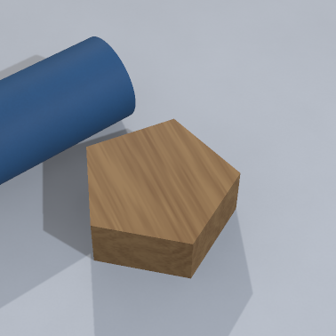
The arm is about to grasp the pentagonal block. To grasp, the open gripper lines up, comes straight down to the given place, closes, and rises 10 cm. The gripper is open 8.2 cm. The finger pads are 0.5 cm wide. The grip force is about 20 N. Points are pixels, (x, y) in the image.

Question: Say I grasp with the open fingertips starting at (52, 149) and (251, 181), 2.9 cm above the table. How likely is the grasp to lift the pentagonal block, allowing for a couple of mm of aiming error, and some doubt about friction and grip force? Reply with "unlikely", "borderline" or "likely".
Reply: unlikely
